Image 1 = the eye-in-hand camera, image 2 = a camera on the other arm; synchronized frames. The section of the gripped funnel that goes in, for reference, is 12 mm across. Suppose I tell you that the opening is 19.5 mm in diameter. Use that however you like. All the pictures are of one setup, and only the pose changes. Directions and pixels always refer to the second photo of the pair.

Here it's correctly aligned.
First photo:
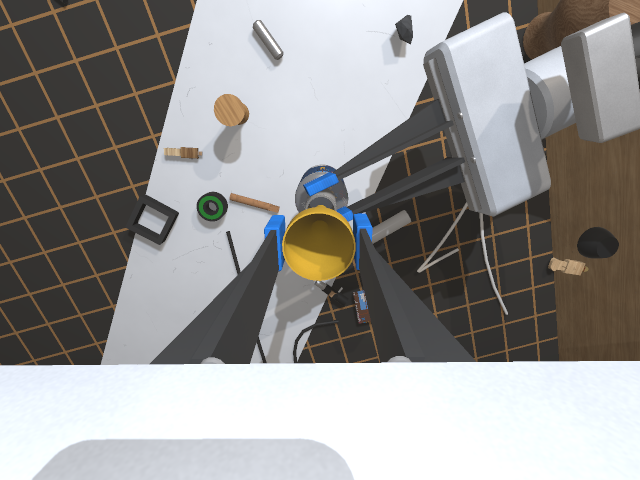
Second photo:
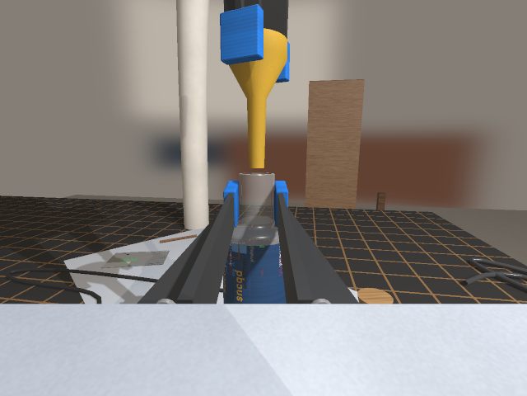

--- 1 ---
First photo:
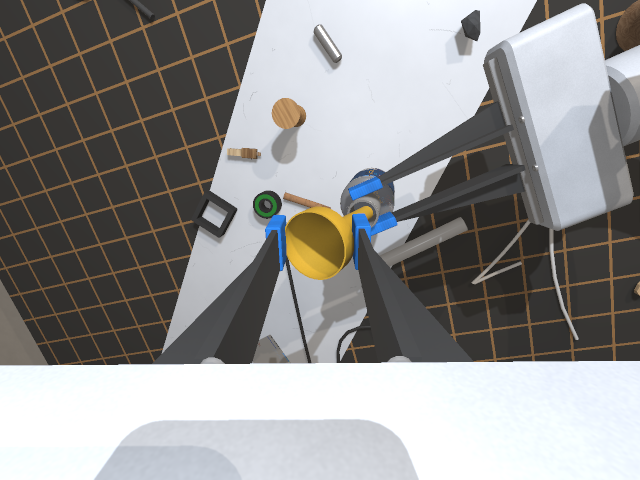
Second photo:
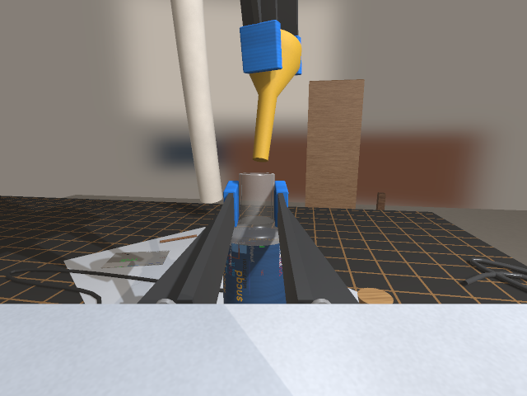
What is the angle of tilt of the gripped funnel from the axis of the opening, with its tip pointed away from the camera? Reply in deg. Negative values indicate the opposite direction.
-15

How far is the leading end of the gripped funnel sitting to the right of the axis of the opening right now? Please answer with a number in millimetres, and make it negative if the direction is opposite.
2.2
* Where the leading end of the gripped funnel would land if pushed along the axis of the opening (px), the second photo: [260, 173]
